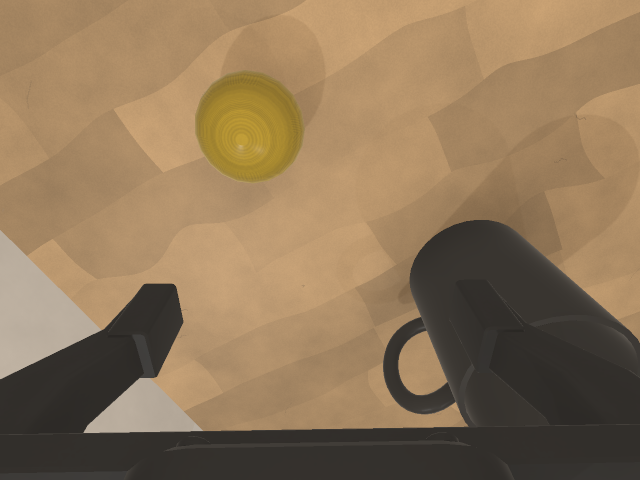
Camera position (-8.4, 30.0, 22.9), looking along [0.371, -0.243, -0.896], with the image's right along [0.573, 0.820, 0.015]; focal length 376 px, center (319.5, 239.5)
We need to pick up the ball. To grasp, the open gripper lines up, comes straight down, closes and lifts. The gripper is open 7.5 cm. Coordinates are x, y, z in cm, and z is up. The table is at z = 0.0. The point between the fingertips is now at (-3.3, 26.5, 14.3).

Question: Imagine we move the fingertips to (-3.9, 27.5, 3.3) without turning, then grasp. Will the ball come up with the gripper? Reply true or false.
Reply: false

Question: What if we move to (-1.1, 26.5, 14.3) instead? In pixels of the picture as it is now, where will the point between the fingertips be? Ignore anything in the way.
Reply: (359, 351)

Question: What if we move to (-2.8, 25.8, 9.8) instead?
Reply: (310, 251)

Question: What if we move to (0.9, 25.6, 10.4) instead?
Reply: (357, 323)

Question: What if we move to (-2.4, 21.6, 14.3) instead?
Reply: (209, 394)
